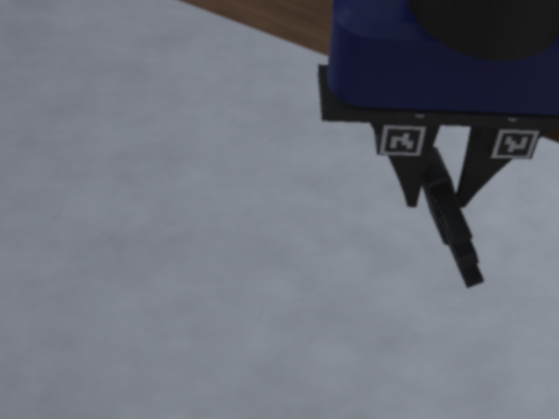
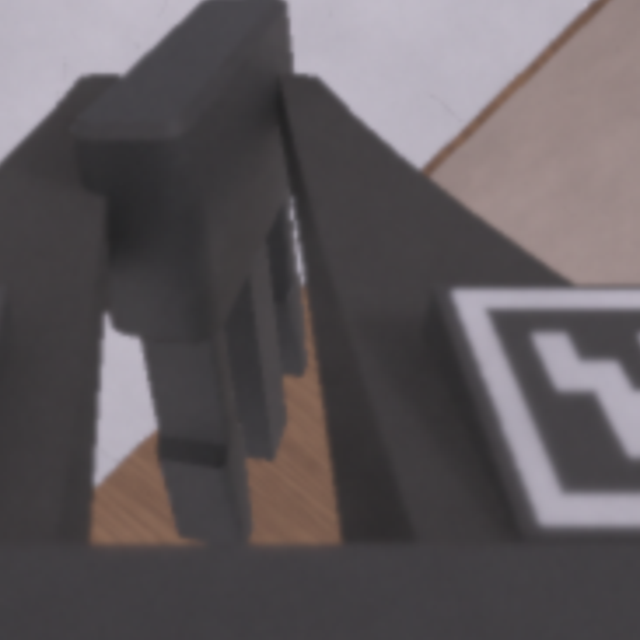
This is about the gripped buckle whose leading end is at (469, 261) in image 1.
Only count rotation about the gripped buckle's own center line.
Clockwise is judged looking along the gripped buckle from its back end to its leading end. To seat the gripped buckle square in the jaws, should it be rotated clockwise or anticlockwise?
Anticlockwise
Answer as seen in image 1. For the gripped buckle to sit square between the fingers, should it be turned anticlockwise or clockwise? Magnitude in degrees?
Clockwise, 20.5°
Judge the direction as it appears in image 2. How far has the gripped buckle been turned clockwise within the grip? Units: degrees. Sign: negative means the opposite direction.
+20.5
